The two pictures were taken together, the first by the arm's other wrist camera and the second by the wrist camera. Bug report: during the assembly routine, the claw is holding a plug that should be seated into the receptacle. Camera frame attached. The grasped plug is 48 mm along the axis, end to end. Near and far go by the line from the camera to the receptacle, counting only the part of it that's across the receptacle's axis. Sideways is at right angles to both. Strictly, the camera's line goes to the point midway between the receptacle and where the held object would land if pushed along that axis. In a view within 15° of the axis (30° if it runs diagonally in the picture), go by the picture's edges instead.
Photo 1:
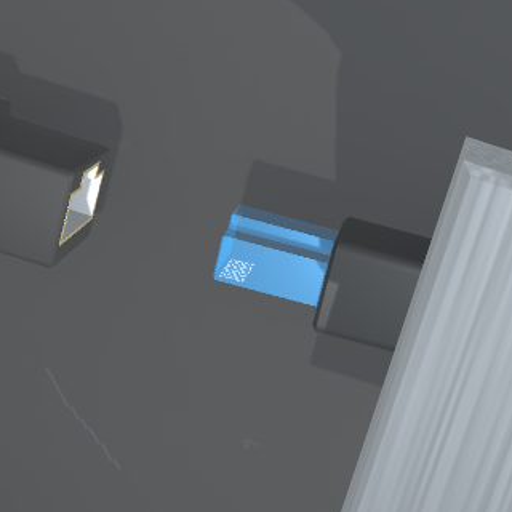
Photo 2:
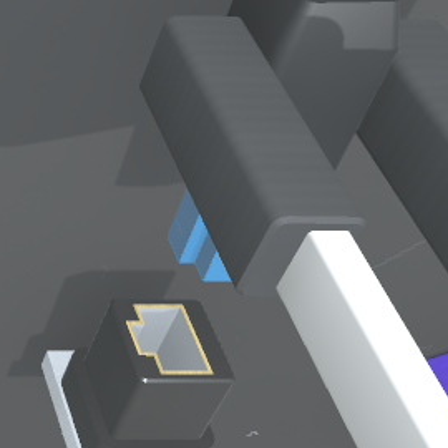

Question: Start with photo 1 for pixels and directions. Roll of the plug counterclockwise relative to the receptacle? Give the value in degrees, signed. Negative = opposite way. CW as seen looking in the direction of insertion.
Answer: -1

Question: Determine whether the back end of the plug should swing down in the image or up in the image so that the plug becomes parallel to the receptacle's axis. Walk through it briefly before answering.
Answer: Leading end at (226, 244)
20 mm back along its center line: (362, 280)
If it were straight, that would be at (360, 286)
The difference has a component of 6.1 px up in the image
At about 6.99 px/mm, that's 6.1 / 6.99 = 0.9 mm
Its back end leans asin(0.9 / 20) = 3° that way, so its leading end points down in the image
=> Down

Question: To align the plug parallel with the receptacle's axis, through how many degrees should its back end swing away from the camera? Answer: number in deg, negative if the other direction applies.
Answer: 1

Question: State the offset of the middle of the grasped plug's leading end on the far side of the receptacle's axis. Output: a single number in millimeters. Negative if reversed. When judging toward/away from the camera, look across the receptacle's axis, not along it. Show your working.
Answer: Photo 1: leading end at (226, 244), receptacle at (82, 206)
Photo 2: leading end at (211, 249), receptacle at (172, 338)
Let g be the gap along the axis, d the offset away from photo 1's camera, and s the offset downward in photo 1
s ≈ -1.0 mm
In photo 1 it looks 20.1 mm out along the axis: 0.97 g + 0.25 d = 20.1
In photo 2 it looks 13.7 mm out along the axis: 0.68 g + 0.7 d + 0.21 s = 13.7
Solving: g = 20.8 mm, d = -0.3 mm
=> -0.3
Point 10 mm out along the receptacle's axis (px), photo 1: (150, 227)
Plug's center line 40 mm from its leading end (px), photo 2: (308, 31)
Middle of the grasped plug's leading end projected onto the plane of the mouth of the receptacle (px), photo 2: (165, 338)
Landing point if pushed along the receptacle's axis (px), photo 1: (83, 199)

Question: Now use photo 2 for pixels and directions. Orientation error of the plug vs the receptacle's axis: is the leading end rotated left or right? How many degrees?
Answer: Right, 2°
